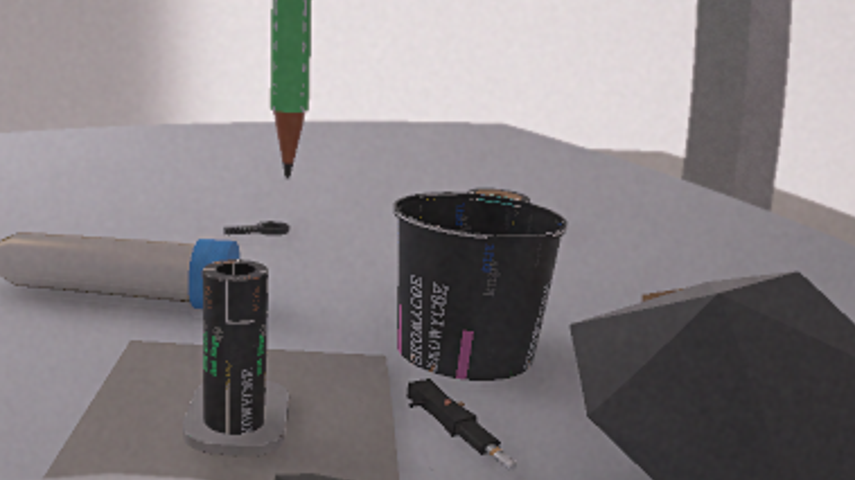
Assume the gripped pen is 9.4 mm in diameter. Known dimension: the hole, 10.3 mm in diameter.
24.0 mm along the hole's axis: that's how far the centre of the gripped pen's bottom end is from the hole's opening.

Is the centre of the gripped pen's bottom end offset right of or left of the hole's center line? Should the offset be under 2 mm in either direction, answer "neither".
right

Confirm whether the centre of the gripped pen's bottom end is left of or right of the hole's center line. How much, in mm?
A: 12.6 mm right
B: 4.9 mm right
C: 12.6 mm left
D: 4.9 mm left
A

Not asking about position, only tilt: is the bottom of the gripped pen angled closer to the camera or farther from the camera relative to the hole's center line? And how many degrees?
farther, 1°

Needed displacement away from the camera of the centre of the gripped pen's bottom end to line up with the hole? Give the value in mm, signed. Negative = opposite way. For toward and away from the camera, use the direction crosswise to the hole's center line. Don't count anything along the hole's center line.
2.2
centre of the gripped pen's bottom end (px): (287, 179)
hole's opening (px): (235, 269)
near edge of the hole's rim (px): (235, 275)
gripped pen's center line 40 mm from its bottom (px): (291, 14)
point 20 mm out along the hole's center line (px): (236, 192)
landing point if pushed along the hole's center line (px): (285, 272)
